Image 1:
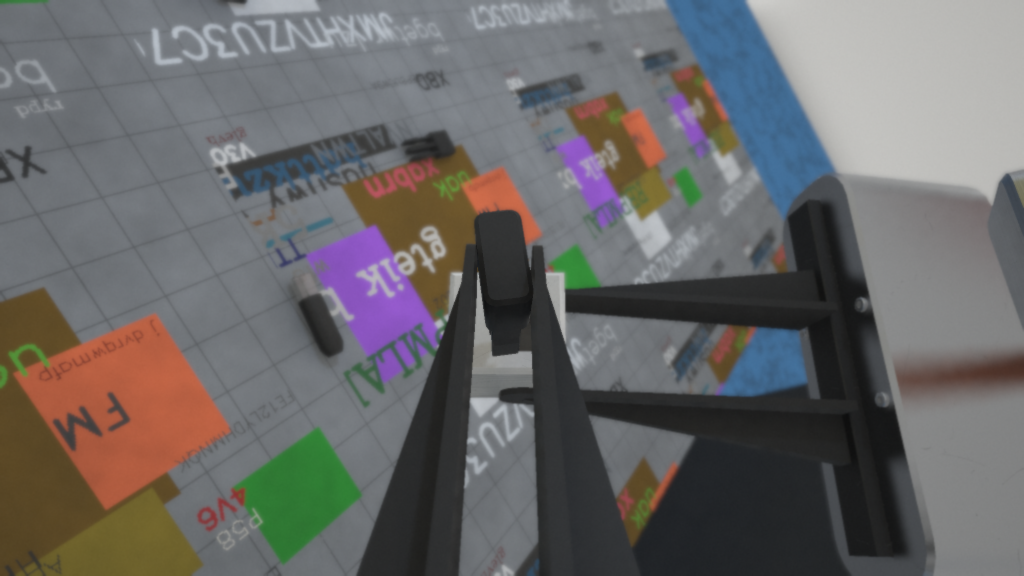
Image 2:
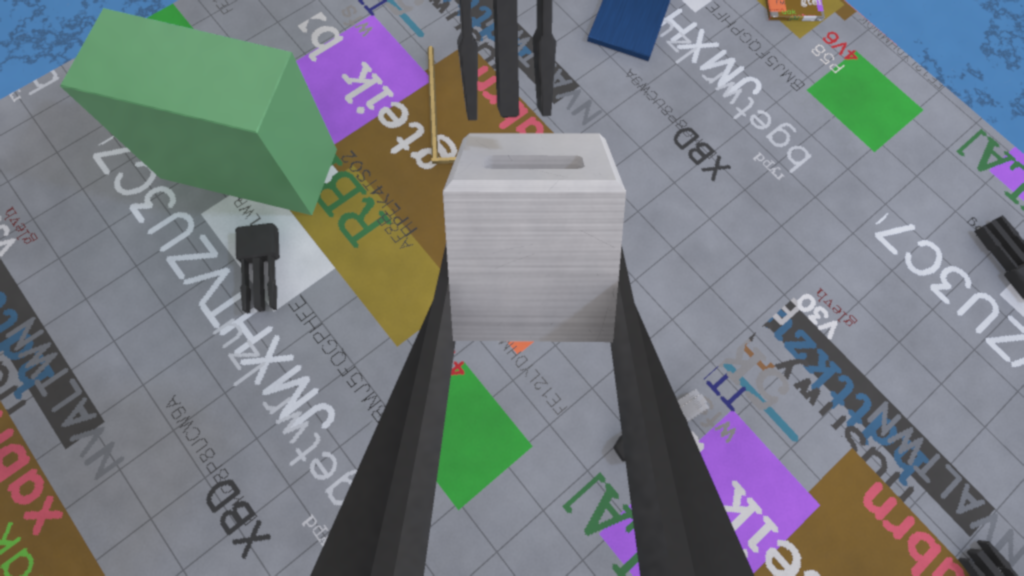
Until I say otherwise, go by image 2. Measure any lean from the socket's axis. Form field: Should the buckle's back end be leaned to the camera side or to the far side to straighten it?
The back end should be leaned 3° to the far side.

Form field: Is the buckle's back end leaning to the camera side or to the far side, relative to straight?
The back end leans 3° to the camera side.

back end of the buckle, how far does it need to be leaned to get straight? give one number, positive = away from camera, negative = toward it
+3°

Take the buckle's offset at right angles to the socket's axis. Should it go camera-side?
Yes.

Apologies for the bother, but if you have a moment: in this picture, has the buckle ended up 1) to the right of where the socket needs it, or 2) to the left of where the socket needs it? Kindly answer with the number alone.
2

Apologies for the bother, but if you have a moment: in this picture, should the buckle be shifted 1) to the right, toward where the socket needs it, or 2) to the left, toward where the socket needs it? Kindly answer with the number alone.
1

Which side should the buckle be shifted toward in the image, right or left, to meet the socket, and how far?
Right, 5.0 mm
